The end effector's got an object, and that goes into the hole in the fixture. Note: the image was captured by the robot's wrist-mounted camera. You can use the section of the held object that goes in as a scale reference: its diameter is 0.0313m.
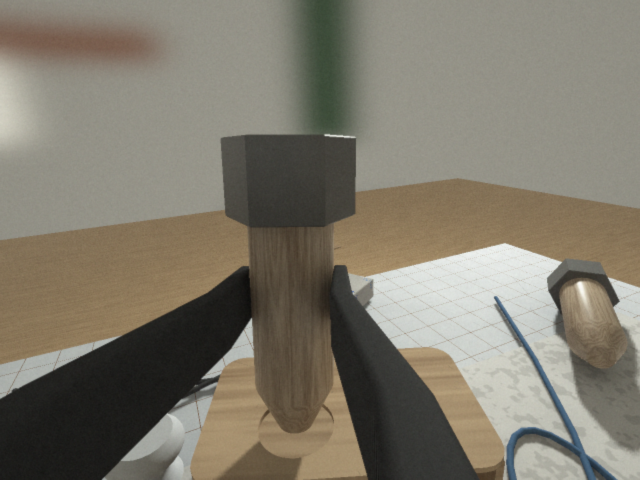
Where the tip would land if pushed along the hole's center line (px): x=296, y=424
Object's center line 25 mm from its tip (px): x=294, y=366
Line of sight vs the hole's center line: 45°
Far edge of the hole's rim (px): x=294, y=397
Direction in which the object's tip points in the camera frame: [0.01, 0.98, 0.21]
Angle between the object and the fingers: 87°
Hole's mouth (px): x=296, y=424
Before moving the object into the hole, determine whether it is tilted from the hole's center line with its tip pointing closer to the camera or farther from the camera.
Closer
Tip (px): x=295, y=420
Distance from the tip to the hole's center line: 0 mm
